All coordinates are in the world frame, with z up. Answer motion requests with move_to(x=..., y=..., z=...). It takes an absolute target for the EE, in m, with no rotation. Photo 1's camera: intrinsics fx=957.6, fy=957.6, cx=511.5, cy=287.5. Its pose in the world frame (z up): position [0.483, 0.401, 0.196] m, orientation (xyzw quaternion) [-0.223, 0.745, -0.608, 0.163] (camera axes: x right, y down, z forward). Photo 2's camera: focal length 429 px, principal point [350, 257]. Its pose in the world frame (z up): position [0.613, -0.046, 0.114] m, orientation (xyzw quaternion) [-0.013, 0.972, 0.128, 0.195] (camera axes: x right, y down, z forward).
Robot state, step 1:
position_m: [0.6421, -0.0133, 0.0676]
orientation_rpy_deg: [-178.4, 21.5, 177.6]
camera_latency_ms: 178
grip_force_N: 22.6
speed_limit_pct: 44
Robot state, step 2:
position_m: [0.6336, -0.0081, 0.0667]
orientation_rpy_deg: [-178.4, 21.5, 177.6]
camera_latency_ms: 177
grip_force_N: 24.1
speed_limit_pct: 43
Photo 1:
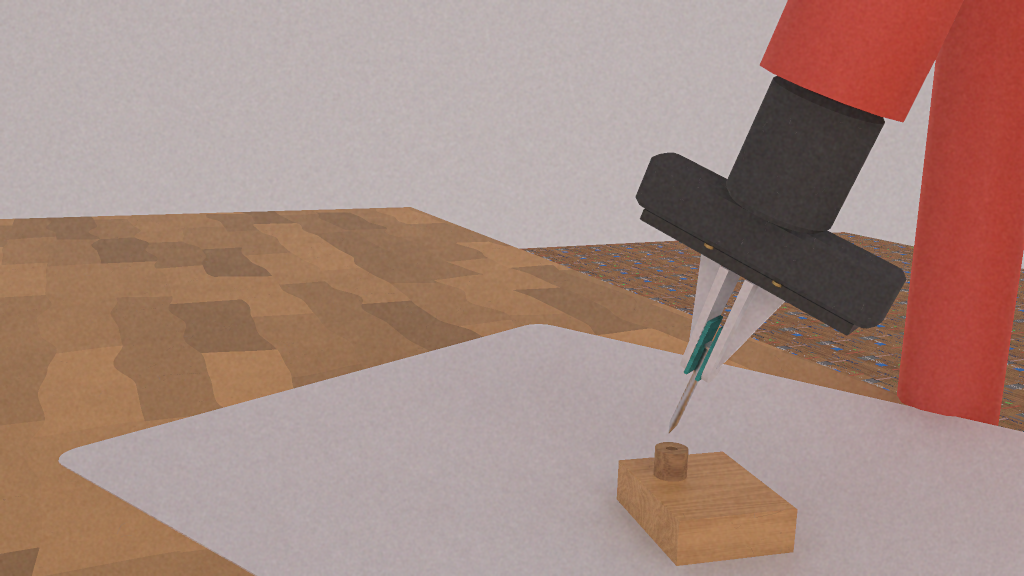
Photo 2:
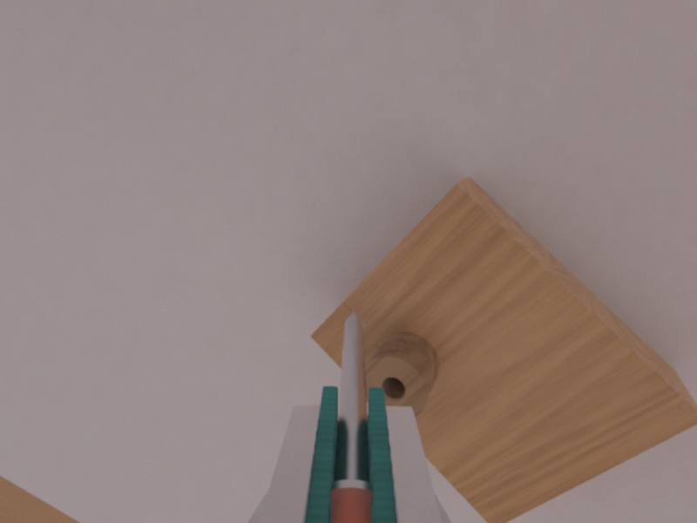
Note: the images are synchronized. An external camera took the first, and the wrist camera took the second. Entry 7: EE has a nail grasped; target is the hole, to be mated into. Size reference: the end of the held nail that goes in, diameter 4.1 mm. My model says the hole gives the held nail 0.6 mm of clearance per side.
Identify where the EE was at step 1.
[0.6421, -0.0133, 0.0676]
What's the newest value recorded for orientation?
[-178.4, 21.5, 177.6]
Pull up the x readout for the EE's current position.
0.6336
